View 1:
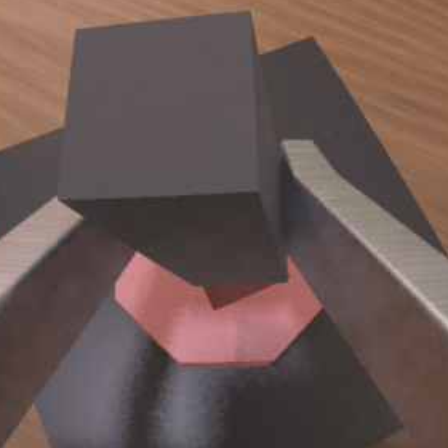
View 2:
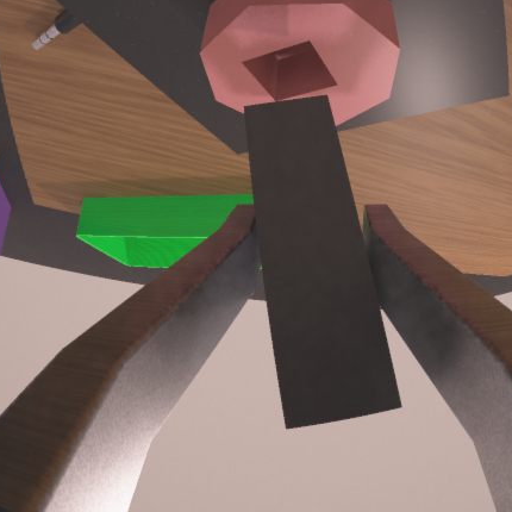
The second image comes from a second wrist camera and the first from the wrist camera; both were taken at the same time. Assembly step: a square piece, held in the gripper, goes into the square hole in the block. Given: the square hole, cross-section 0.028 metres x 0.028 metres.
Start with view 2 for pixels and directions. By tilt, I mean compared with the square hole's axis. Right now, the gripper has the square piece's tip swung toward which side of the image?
Left
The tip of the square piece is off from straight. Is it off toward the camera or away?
away
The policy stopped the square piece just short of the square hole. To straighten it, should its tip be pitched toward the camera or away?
Its tip should be pitched toward the camera.
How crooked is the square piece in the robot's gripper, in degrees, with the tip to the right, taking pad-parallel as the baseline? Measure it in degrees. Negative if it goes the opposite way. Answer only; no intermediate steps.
-10
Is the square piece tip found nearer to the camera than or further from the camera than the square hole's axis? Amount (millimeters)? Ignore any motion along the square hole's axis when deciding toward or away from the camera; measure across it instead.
0.8 mm nearer
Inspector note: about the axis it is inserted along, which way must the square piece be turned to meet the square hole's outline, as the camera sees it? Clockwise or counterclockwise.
counterclockwise
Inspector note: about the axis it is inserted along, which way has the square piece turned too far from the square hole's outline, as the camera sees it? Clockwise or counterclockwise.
clockwise
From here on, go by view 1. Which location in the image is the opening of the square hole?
(235,257)
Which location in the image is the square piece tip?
(239,239)
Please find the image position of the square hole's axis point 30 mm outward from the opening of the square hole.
(239,230)
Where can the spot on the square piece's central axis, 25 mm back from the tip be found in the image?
(227,219)
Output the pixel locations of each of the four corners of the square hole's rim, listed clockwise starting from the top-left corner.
(180,237), (254,206), (290,277), (213,311)
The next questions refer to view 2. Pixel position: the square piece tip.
(287,126)
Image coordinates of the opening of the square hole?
(291,73)
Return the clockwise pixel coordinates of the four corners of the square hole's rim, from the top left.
(241,62), (309,40), (338,85), (275,101)
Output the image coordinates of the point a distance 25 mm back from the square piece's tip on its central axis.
(298,186)
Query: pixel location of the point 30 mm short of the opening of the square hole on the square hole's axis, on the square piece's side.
(288,140)
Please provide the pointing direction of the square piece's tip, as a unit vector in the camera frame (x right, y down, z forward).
[-0.17, -0.84, 0.52]
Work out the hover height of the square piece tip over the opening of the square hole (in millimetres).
24.6
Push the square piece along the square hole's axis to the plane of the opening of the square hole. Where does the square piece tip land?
(289,72)
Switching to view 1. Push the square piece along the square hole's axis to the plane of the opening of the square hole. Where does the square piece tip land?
(236,260)
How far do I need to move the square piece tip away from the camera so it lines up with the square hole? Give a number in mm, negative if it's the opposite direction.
0.8
